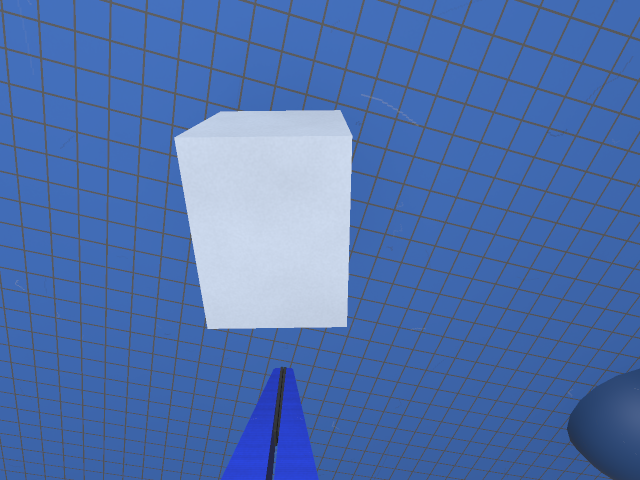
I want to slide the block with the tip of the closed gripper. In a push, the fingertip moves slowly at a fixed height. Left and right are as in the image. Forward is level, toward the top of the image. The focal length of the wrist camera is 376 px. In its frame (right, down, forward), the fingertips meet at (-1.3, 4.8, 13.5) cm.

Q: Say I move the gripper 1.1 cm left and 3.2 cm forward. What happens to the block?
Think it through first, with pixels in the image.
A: The push goes from (283, 373) to (246, 298).
In the image, it goes mostly up.
The center of mass is at (279, 211). Projected to the push's height, it's at (274, 231).
The push's line passes left of the center of mass.
Pushing up, left of the center of mass, turns it clockwise.
Answer: It slides, and turns clockwise by about 5° (seen from above).
